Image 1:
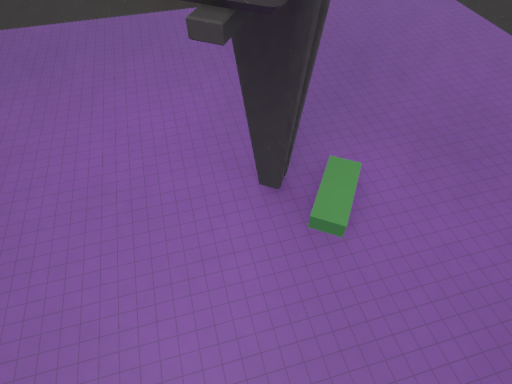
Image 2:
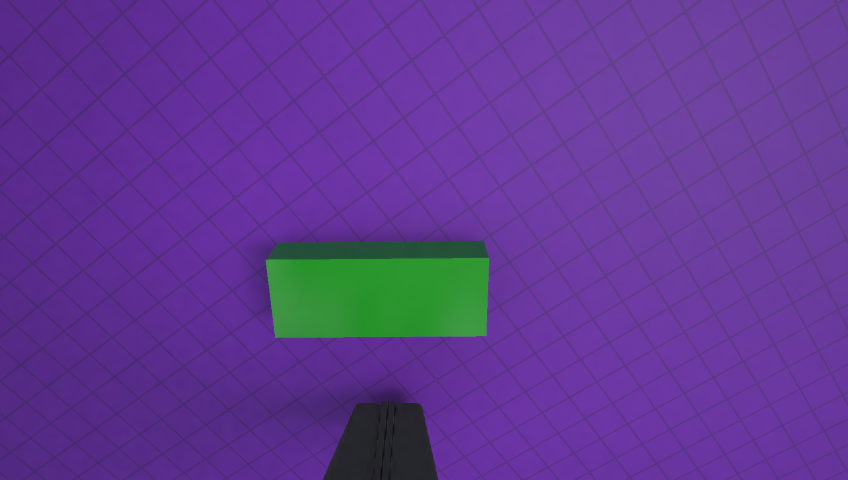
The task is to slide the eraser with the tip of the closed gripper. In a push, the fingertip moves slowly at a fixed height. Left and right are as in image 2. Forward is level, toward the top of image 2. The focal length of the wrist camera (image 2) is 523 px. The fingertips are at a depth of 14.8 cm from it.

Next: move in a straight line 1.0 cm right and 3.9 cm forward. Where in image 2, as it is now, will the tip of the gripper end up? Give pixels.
(422, 297)

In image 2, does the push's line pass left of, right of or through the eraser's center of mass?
Right of it

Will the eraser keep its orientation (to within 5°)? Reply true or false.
false
